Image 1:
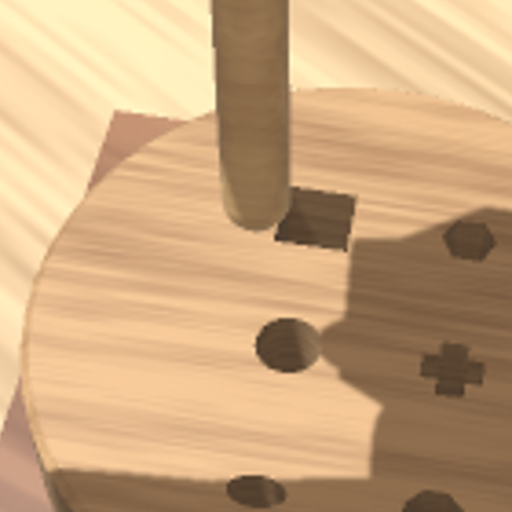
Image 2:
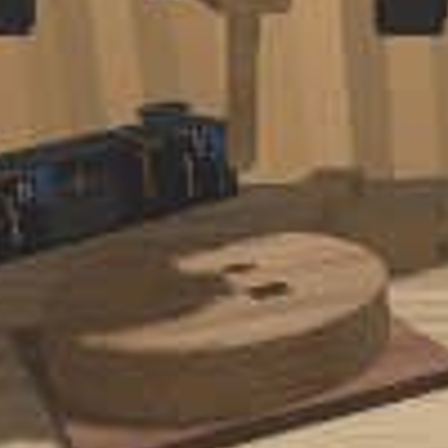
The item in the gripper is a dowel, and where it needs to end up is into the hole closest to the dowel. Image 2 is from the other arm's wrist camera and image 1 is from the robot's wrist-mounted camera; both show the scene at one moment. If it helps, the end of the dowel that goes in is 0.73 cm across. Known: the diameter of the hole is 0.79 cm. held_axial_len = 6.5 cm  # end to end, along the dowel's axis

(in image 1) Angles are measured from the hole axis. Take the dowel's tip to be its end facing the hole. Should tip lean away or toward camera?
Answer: away
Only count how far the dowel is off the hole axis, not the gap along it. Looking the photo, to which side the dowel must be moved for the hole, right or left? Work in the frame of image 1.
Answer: Right
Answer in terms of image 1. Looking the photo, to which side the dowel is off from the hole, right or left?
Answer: Left
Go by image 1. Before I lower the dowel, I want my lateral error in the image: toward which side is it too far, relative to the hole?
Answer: The left.
